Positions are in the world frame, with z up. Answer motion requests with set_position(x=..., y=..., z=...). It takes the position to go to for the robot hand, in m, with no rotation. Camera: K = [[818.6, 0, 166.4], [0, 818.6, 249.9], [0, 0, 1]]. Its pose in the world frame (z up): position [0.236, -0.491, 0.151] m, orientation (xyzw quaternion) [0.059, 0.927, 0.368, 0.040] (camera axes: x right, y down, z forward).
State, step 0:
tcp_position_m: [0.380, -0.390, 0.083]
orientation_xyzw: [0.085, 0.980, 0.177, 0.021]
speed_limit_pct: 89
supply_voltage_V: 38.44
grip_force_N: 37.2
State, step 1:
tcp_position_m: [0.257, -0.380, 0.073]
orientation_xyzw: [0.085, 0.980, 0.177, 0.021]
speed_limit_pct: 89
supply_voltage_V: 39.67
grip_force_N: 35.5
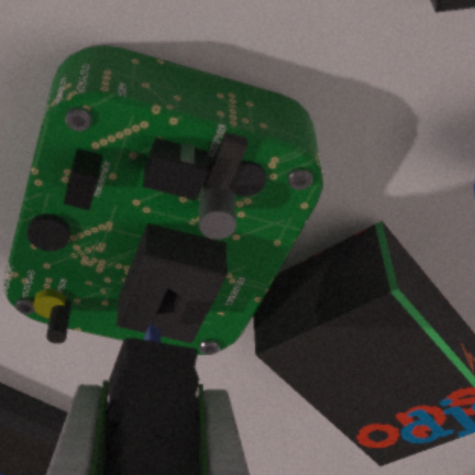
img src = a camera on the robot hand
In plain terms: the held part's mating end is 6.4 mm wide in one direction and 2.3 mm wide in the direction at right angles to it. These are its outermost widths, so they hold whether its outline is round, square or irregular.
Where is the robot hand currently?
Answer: [0.257, -0.380, 0.073]
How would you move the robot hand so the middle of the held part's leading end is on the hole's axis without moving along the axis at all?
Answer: set_position(x=0.254, y=-0.382, z=0.073)
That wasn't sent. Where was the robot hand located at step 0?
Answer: [0.380, -0.390, 0.083]
